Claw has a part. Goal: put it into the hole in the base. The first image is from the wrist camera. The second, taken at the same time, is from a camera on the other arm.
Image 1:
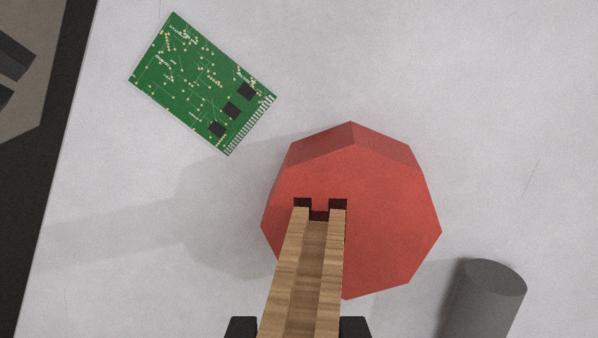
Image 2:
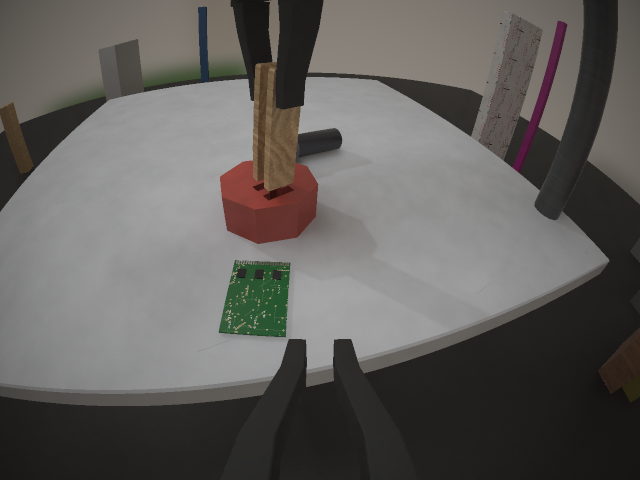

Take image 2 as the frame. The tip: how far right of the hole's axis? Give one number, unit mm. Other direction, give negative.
0.0
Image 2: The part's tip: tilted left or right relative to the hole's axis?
left
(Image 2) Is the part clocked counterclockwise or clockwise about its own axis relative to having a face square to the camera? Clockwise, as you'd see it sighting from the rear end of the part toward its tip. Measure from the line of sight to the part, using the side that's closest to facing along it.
counterclockwise
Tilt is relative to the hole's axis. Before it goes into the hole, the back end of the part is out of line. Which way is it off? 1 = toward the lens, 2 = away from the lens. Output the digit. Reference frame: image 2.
1
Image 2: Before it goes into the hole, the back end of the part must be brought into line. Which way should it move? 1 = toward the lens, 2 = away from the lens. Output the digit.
2
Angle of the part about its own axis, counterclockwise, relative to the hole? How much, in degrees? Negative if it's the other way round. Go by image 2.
0
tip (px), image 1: (319, 228)
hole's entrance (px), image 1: (319, 221)
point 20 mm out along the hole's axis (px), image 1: (318, 243)
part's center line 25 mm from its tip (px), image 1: (314, 259)
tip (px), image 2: (273, 181)
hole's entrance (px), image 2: (273, 188)
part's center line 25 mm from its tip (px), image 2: (274, 155)
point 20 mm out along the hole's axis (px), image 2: (272, 168)
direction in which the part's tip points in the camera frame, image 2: [-0.13, 0.71, 0.69]
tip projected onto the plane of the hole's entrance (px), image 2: (273, 188)
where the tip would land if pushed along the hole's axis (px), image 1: (319, 221)
